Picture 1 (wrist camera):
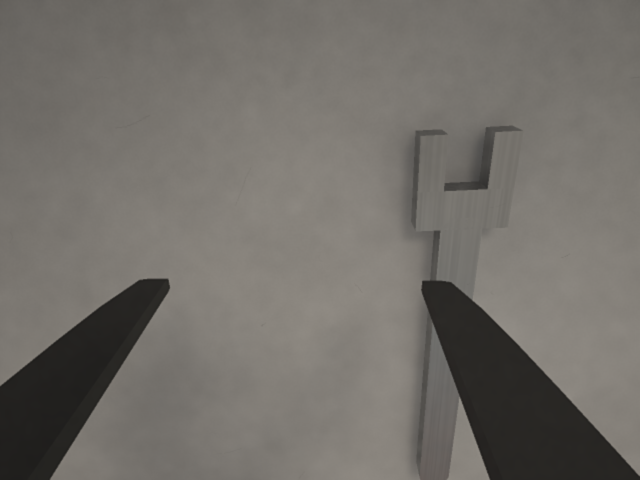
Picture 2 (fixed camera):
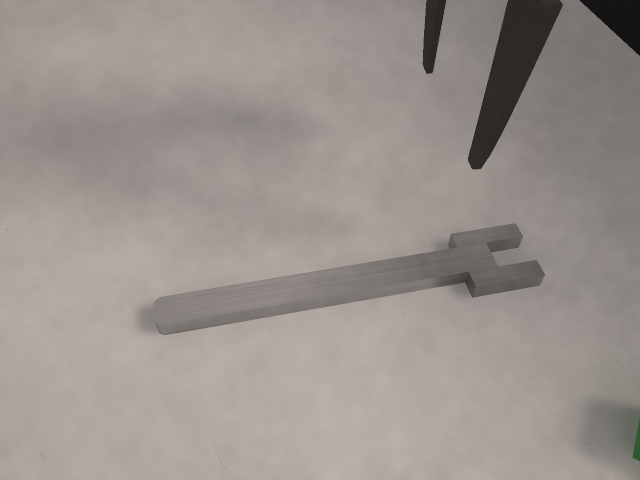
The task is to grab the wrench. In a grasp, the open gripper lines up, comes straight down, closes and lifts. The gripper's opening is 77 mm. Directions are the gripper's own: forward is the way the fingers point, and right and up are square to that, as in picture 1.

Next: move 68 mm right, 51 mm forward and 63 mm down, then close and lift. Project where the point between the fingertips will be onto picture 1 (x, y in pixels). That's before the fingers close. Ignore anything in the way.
[447, 337]

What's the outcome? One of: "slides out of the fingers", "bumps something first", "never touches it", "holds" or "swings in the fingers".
holds

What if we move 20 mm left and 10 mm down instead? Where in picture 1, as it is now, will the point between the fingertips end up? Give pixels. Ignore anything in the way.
[231, 309]

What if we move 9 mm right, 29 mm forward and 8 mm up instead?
[324, 222]

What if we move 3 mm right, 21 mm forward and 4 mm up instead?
[306, 243]

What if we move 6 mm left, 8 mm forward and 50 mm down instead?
[284, 386]

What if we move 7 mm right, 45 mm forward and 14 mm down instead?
[320, 255]

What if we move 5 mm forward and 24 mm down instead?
[298, 334]

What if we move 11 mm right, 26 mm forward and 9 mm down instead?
[330, 266]
